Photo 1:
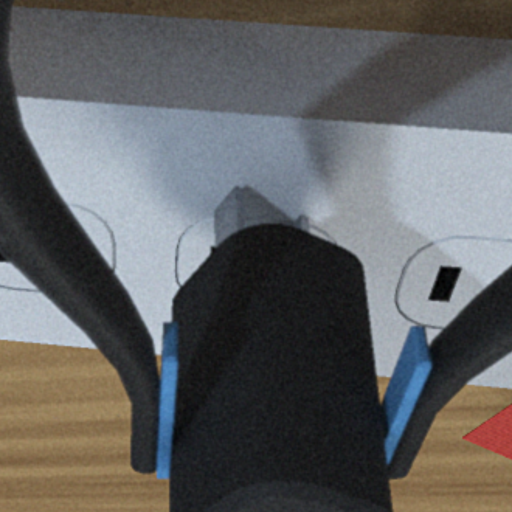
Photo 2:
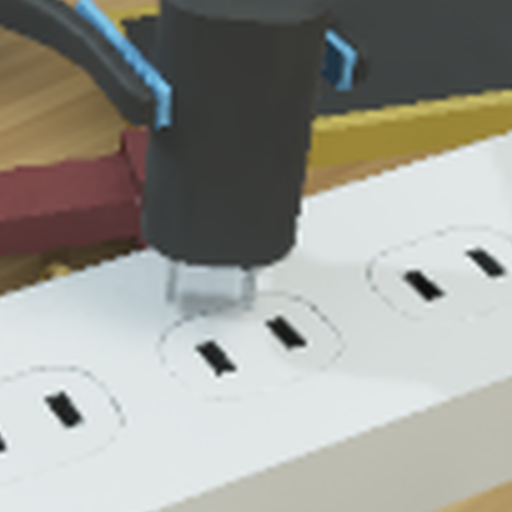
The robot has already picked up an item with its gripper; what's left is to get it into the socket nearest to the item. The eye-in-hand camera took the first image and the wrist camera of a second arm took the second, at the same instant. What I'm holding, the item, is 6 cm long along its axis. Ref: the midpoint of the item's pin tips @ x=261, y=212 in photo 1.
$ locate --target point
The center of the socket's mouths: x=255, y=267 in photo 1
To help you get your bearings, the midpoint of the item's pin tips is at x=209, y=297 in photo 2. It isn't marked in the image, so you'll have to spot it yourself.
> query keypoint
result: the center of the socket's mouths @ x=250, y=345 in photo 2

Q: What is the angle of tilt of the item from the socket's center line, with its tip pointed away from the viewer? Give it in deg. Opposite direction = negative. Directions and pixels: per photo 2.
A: 1
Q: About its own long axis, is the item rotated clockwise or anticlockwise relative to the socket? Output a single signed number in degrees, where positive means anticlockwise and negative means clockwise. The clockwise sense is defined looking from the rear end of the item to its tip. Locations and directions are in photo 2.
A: -28
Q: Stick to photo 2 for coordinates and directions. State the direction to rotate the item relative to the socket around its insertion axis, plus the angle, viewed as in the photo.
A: counterclockwise, 28°
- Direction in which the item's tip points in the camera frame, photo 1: [0.04, -0.86, 0.52]
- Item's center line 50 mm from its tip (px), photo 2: x=239, y=26
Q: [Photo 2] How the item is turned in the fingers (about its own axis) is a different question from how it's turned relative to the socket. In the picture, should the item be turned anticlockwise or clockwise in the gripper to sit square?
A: anticlockwise
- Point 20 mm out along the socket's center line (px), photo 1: x=249, y=354
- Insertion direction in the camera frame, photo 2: [0.04, 0.76, 0.65]
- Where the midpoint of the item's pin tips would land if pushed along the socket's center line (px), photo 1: x=261, y=208
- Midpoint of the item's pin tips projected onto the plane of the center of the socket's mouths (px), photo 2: x=209, y=301
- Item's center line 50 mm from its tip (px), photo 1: x=275, y=479
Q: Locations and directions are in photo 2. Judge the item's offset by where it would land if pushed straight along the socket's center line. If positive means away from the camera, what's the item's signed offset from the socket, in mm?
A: +11.6 mm
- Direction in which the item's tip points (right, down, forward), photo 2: [-0.07, 0.75, 0.66]
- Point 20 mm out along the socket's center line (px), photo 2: x=250, y=243
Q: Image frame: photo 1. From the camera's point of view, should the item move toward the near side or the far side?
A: Toward the far side.
